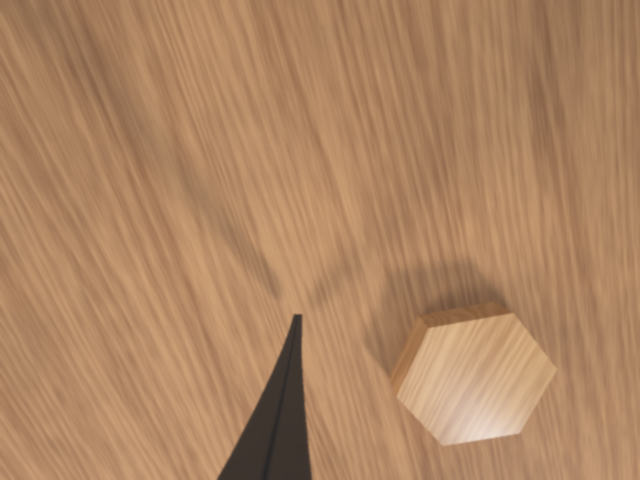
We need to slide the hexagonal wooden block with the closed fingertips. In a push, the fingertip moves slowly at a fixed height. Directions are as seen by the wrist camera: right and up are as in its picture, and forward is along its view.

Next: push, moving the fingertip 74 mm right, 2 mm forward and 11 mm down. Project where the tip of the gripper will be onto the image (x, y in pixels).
(438, 340)

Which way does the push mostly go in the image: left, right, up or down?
right

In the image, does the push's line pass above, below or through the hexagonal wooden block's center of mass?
Above it

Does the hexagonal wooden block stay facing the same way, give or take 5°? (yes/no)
no

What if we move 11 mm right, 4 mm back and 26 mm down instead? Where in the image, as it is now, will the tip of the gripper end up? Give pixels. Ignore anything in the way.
(319, 376)
